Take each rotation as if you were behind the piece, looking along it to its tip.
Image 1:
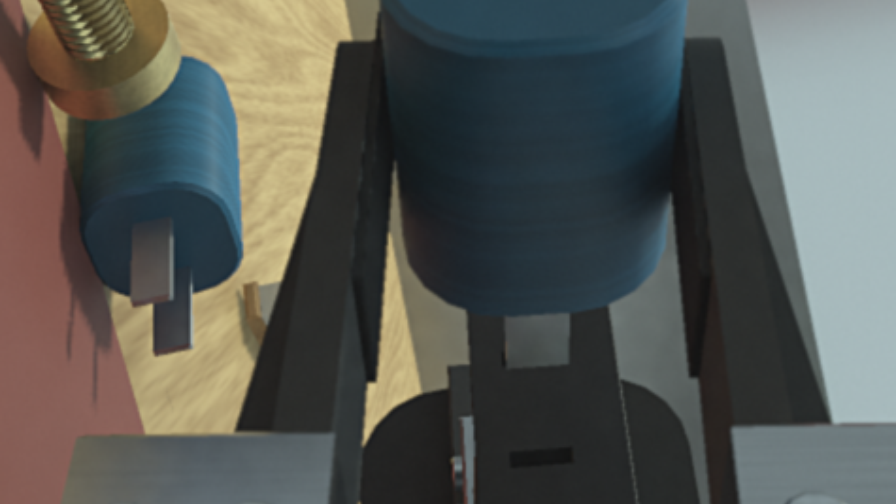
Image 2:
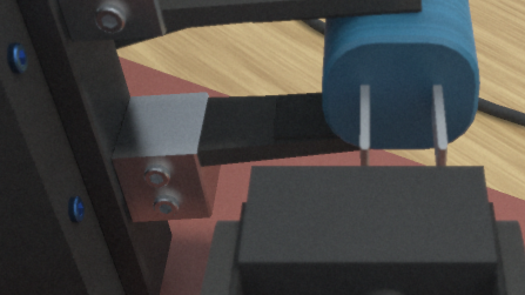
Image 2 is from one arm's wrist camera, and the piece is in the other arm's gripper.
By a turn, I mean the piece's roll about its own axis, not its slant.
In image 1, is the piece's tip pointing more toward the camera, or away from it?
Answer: away

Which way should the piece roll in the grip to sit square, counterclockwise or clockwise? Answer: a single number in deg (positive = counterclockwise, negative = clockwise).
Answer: -4
